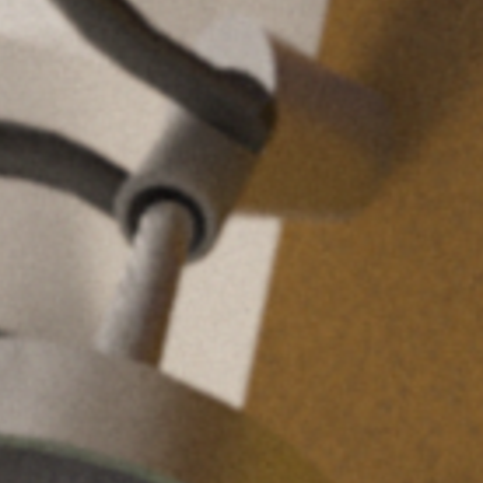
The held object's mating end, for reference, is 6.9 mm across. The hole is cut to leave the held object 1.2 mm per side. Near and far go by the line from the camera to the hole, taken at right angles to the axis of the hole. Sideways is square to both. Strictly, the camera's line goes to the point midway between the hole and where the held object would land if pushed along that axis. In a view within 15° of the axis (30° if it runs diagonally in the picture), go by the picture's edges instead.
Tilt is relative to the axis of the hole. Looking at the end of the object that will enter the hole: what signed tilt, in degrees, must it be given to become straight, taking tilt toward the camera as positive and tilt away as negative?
5°
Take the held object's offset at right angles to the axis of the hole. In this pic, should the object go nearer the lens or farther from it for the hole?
Farther
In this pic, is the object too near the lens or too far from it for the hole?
Too near
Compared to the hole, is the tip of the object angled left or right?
Left.
